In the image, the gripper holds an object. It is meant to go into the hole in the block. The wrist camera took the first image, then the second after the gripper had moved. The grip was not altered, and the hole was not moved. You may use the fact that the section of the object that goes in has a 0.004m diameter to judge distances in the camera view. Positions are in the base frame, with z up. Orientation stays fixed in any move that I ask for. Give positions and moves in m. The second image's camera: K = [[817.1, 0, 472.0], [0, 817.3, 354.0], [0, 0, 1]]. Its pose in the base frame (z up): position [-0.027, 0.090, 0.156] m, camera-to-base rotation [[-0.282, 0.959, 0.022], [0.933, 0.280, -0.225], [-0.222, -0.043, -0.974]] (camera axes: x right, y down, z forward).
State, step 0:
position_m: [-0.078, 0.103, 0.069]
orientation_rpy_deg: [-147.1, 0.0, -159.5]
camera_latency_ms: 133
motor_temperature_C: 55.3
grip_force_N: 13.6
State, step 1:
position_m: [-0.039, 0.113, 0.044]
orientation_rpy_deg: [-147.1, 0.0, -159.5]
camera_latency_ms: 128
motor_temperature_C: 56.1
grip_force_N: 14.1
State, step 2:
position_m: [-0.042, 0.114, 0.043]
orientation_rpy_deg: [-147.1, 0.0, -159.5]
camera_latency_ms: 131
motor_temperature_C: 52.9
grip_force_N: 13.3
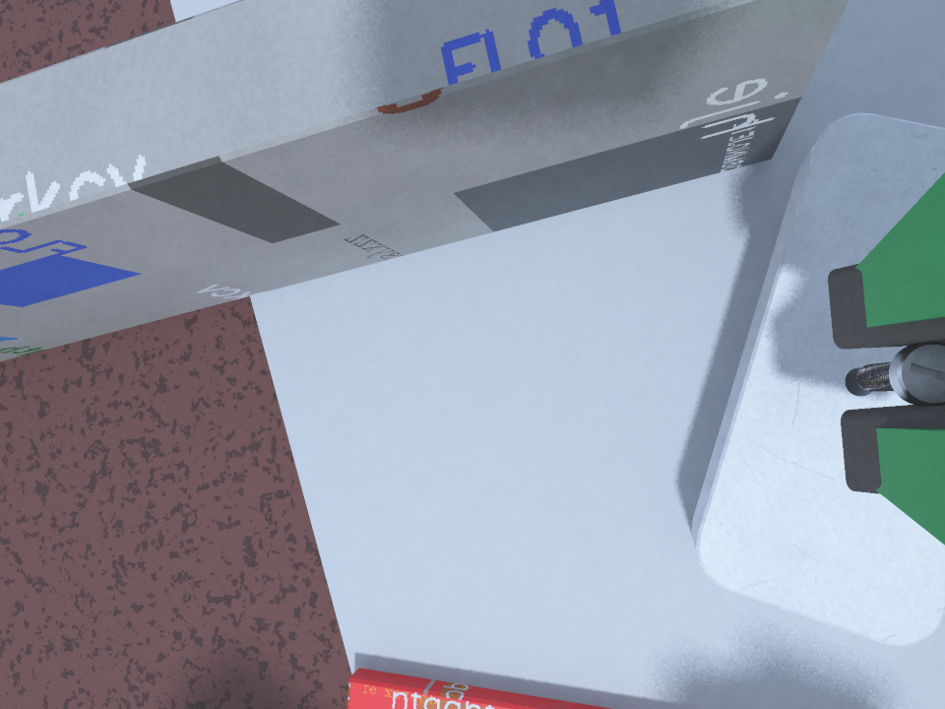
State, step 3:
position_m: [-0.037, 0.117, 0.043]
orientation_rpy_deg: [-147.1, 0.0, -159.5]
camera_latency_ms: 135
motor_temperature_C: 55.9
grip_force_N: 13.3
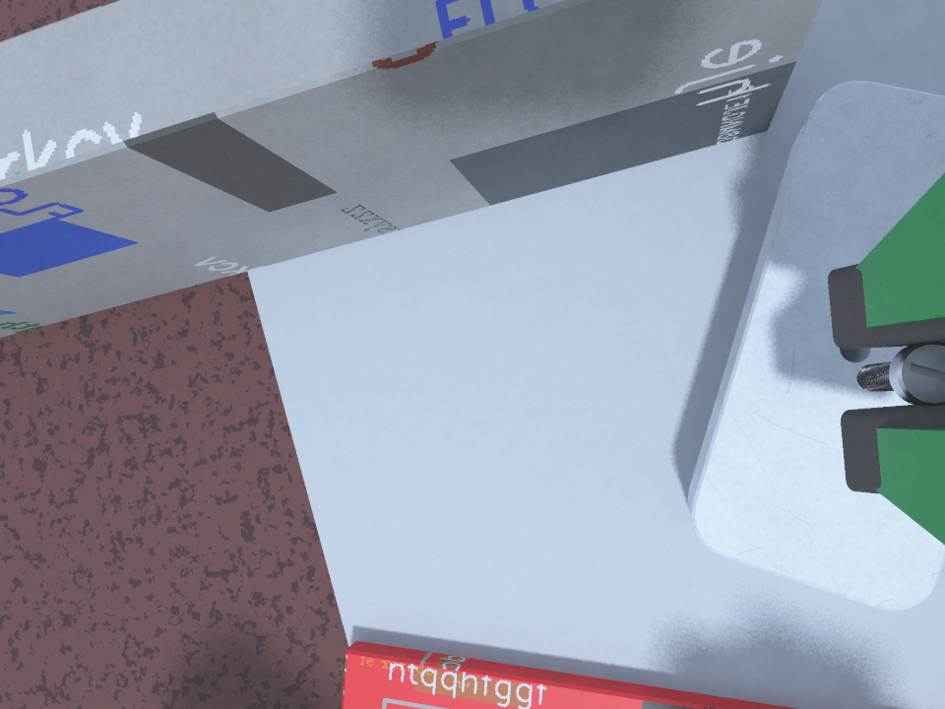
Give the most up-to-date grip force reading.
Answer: 13.3 N

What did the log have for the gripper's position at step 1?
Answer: [-0.039, 0.113, 0.044]

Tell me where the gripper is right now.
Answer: [-0.037, 0.117, 0.043]
